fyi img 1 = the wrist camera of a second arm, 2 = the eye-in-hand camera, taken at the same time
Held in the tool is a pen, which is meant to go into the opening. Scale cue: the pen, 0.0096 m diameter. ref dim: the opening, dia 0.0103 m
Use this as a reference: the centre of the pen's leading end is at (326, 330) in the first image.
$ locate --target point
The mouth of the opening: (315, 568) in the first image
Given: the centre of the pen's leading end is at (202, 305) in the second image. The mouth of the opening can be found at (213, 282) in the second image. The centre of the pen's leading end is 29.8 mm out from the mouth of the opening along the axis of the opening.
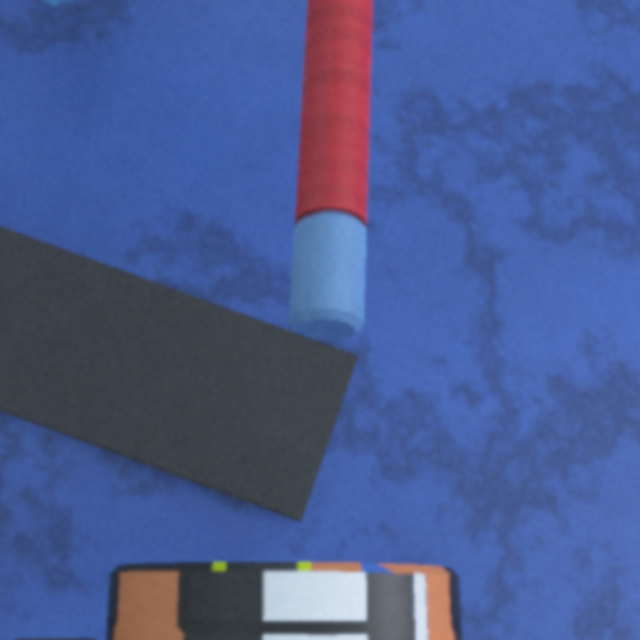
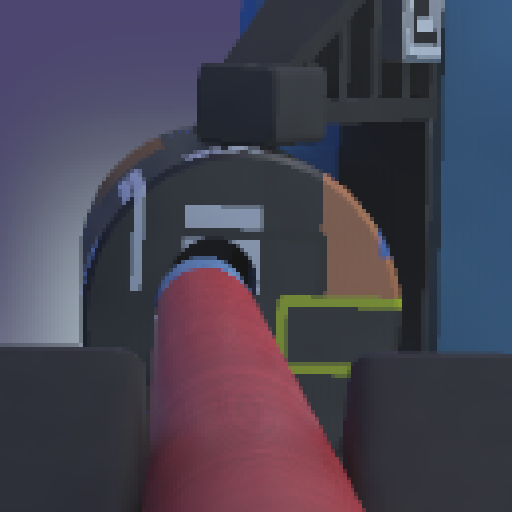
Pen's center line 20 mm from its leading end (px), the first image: (331, 191)
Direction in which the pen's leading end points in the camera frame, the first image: [-0.06, 0.95, -0.30]
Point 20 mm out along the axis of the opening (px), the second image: (226, 308)
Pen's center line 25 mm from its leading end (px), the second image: (208, 332)
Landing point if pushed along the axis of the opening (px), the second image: (186, 268)
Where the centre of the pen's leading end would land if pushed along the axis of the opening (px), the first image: (328, 569)
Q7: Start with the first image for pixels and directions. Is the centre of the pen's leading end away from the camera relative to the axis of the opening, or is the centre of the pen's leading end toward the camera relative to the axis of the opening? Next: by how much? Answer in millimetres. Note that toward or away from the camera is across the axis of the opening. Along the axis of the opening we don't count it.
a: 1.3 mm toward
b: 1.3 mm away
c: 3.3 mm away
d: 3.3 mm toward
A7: c
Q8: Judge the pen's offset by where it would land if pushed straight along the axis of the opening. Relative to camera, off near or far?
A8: Far
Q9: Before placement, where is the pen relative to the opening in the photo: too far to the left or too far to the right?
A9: It's too far to the right.
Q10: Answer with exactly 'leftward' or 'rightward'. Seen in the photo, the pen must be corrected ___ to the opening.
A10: leftward
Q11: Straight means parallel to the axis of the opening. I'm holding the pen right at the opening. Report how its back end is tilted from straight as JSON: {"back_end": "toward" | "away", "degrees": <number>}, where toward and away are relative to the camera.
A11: {"back_end": "away", "degrees": 3}
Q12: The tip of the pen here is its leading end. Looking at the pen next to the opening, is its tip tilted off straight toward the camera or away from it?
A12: Its tip is tilted off toward the camera.
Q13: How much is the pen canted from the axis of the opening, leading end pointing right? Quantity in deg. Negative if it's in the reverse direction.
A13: -3
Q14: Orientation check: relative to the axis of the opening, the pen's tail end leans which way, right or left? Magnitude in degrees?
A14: 3 degrees right
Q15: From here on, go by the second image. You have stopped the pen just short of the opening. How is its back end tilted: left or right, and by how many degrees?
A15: Left, 3°
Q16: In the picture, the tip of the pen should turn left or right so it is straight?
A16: left
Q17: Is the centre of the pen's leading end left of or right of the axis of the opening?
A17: Left
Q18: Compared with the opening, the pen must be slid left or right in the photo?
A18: Right
